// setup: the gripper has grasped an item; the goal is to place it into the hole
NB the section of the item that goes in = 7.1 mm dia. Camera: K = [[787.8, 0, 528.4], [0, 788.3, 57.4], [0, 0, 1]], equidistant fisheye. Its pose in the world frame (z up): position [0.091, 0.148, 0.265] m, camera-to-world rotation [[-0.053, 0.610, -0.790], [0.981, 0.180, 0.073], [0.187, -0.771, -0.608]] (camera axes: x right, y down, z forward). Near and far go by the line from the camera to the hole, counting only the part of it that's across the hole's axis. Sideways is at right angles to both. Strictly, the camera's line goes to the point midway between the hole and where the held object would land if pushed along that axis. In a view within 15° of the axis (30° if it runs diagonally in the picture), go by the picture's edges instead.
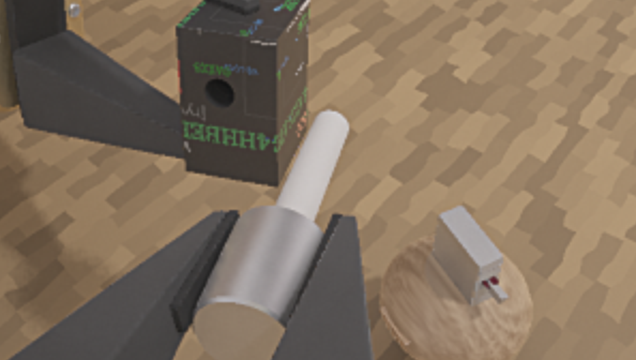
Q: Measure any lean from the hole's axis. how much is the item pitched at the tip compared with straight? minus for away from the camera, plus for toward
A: +2°
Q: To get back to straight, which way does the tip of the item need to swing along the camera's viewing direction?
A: Away from the camera
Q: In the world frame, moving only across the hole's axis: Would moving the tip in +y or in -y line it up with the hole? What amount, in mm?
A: 29.7 mm -y
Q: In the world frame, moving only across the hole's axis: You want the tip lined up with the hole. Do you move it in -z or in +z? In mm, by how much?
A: 7.2 mm -z
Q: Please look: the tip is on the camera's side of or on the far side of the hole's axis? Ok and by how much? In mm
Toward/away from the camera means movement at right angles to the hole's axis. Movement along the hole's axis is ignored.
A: 19.2 mm to the camera's side
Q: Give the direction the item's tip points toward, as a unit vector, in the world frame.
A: [-0.98, 0.00, -0.19]
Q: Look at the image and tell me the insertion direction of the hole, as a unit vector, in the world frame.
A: [-0.97, 0.00, -0.23]
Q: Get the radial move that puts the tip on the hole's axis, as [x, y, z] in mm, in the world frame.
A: [1.7, -29.7, -7.2]
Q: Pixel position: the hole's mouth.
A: (219, 93)
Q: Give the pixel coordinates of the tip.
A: (331, 126)
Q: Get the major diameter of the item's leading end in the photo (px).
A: 36
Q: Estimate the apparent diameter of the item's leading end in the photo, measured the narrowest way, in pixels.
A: 29
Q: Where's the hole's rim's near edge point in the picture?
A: (226, 81)
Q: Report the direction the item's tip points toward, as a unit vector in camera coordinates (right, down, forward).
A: [0.02, -0.46, 0.89]
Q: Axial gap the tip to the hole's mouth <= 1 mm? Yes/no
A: no
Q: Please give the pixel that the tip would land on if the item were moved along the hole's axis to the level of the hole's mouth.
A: (348, 89)
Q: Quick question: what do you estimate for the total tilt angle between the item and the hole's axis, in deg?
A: 3
